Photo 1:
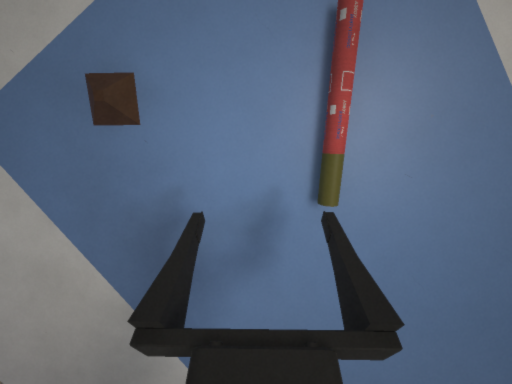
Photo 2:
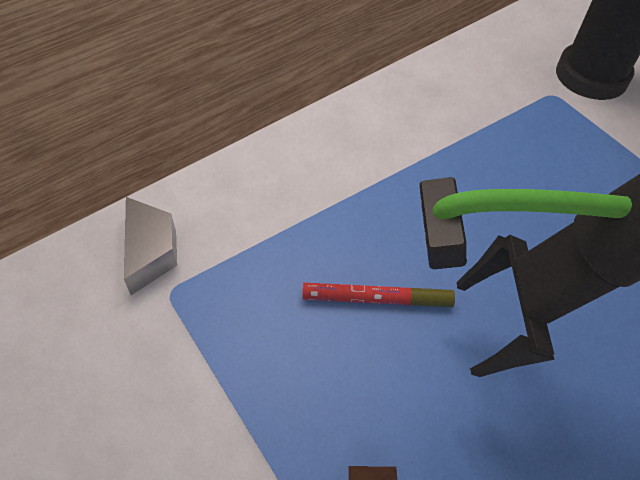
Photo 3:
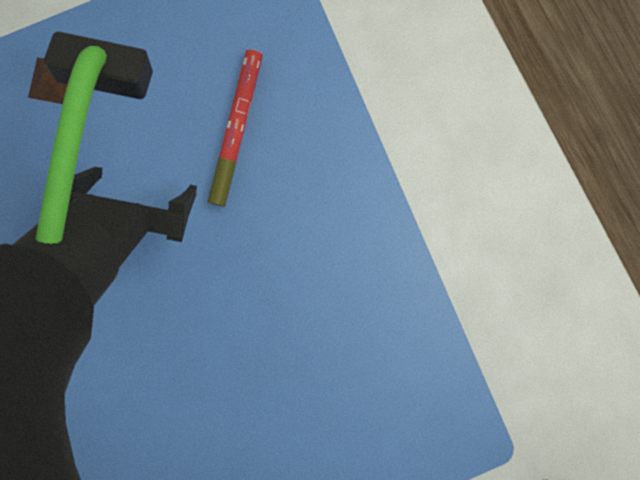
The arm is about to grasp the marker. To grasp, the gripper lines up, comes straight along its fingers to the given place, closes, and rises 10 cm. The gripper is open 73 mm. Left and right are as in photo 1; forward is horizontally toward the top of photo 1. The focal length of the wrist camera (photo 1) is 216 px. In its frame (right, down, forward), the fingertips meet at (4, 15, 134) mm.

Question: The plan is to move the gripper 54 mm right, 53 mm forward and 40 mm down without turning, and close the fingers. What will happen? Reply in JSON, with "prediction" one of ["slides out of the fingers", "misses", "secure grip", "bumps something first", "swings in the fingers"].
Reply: {"prediction": "secure grip"}

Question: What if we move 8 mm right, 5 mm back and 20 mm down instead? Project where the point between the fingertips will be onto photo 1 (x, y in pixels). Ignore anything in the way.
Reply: (273, 213)

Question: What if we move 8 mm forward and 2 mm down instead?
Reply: (262, 203)
